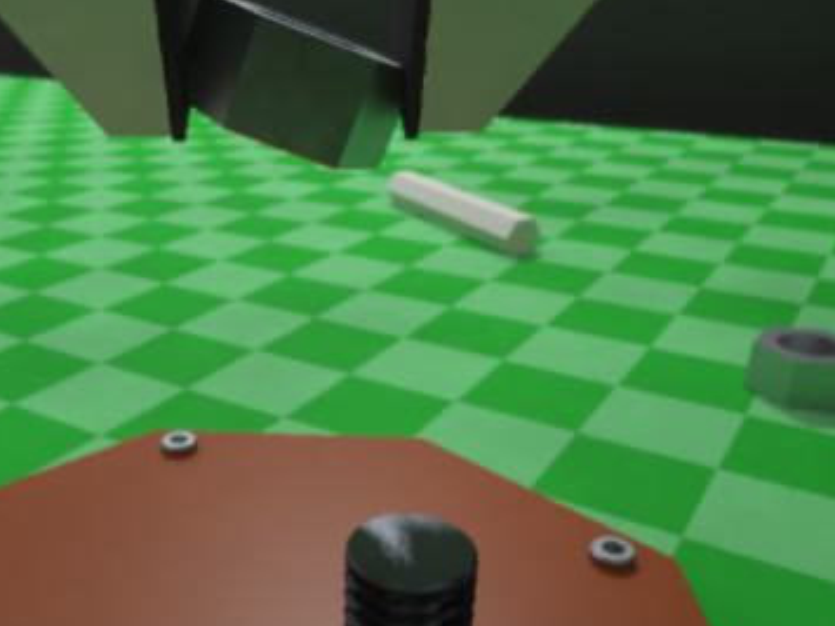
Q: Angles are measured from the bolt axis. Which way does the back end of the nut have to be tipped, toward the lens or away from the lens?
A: Toward the lens
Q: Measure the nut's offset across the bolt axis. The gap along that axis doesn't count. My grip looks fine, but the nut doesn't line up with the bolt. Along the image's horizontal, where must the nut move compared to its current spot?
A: To the right of it.
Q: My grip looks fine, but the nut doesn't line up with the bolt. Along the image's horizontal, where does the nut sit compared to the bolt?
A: To the left of it.
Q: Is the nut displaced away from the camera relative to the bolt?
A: Yes
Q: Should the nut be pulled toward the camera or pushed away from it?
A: pulled
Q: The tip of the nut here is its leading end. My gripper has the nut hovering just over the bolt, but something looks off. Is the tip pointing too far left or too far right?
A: Too far left.
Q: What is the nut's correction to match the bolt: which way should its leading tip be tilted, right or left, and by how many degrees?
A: Right, 20.6 degrees
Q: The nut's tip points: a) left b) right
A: a
